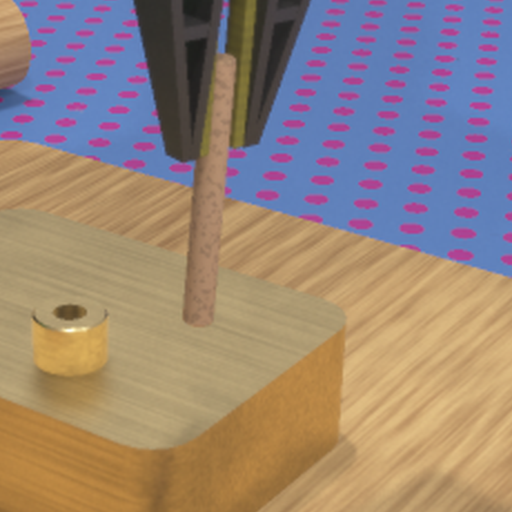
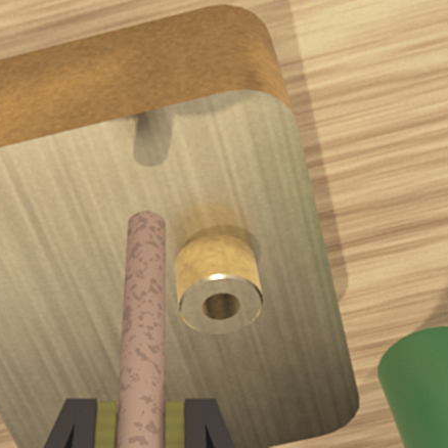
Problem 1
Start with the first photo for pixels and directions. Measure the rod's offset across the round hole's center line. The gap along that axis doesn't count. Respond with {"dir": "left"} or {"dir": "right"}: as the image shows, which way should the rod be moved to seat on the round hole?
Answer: {"dir": "left"}
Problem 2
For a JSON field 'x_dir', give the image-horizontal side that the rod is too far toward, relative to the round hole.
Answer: right
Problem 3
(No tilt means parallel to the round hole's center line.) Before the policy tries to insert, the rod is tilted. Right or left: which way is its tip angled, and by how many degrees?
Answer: Left, 3 degrees
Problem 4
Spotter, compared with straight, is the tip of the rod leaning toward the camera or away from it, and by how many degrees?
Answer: Toward the camera, 2°
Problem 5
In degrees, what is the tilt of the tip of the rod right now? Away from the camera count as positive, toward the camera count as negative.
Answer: -2°
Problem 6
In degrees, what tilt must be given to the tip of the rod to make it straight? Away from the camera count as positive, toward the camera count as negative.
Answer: +2°
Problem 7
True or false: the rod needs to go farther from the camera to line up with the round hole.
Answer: True
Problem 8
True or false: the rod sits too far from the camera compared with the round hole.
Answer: False
